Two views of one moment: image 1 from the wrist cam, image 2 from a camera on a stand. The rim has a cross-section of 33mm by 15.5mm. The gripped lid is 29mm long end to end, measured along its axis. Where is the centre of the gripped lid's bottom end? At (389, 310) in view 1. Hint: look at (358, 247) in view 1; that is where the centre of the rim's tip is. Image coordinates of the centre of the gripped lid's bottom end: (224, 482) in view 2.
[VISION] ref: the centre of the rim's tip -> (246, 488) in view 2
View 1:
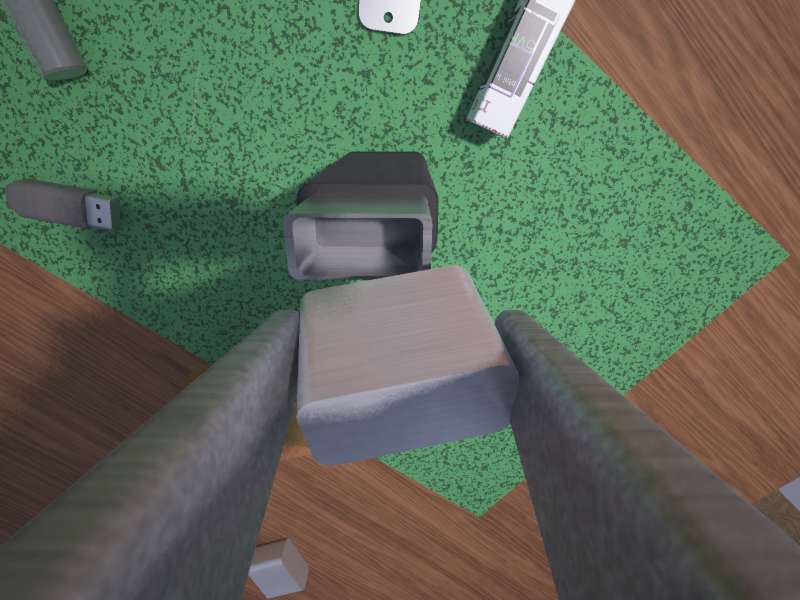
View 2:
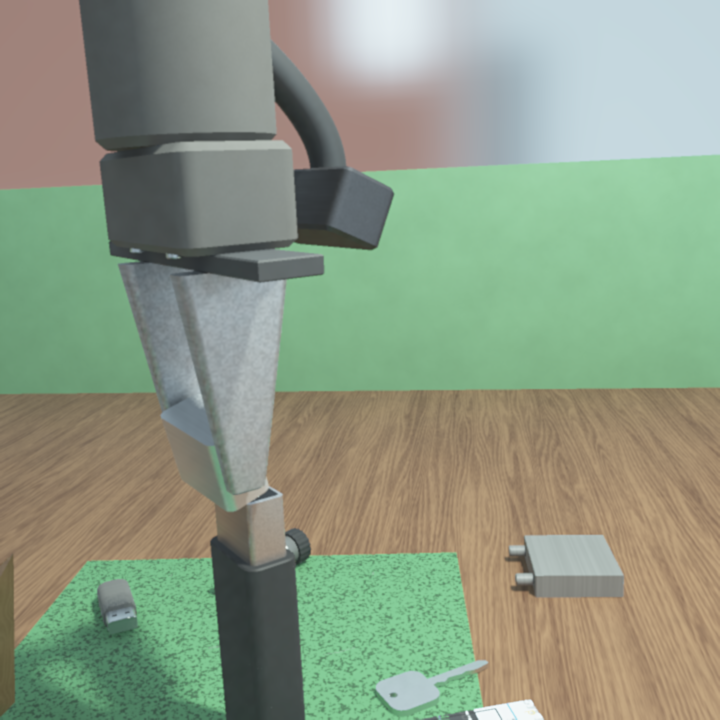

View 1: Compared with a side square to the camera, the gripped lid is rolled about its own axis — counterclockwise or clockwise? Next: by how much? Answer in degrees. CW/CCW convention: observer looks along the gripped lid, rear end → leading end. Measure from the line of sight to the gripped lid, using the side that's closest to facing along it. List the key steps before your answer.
Across its leading end, its midline runs from (307, 325) to (469, 296)
Square to the camera, that would run from (308, 328) to (469, 293)
So it's rolled about 3° clockwise
So: clockwise, 3°
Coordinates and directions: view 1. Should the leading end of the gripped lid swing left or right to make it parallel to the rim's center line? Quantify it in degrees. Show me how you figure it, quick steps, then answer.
Leading end at (389, 310)
20 mm back along its center line: (404, 380)
If it were straight, that would be at (384, 359)
The difference has a component of 24.6 px right
At about 5.49 px/mm, that's 24.6 / 5.49 = 4.5 mm
Its rear end leans asin(4.5 / 20) = 13° that way, so its leading end points left
So: right, 13°
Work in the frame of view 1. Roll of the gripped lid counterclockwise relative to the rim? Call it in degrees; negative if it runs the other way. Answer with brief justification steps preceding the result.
Across its leading end, its midline runs from (307, 325) to (469, 296)
Matched to the rim, that would run from (305, 318) to (468, 303)
So it's rolled about 7° counterclockwise
So: 7
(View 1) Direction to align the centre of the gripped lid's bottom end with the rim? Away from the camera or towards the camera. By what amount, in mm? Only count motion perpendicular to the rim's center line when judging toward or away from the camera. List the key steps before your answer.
View 1: leading end at (389, 310), rim at (358, 247)
View 2: leading end at (224, 482), rim at (246, 488)
Let g be the gap along the axis, d the offset away from view 1's camera, and s the offset to the right in view 1
s ≈ 9.5 mm
In view 1 it looks 10.7 mm out along the axis: 0.31 g + 0.94 d - 0.15 s = 10.7
In view 2 it looks 3.0 mm out along the axis: 0.94 g - 0.08 d - 0.34 s = 3.0
Solving: g = 7.5 mm, d = 10.4 mm
So: towards, 10.4 mm
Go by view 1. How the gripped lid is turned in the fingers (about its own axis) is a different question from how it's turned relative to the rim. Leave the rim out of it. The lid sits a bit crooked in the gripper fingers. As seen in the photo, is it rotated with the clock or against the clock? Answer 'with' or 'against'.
against
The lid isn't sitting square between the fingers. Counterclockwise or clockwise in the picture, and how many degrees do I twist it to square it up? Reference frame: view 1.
Clockwise, 6°
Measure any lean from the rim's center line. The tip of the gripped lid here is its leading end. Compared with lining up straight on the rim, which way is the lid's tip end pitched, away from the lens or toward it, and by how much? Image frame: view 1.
Toward the lens, 13°
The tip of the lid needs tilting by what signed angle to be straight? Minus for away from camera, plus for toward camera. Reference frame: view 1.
-13°
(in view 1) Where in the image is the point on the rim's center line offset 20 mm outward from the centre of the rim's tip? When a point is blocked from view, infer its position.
(347, 279)
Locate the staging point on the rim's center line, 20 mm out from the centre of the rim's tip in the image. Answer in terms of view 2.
(242, 438)
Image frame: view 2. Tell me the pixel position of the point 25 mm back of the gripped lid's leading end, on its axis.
(207, 426)
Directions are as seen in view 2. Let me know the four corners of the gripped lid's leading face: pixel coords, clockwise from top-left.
(177, 477), (217, 452), (273, 487), (231, 515)
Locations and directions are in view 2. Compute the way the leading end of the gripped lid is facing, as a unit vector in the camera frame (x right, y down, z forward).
[0.15, 0.86, 0.48]
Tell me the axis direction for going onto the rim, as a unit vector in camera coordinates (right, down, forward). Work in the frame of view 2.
[0.04, 0.98, 0.21]
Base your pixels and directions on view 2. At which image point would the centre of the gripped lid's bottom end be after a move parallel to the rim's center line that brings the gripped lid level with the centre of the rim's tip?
(225, 501)
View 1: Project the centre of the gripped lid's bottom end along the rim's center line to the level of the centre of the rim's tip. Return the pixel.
(390, 297)
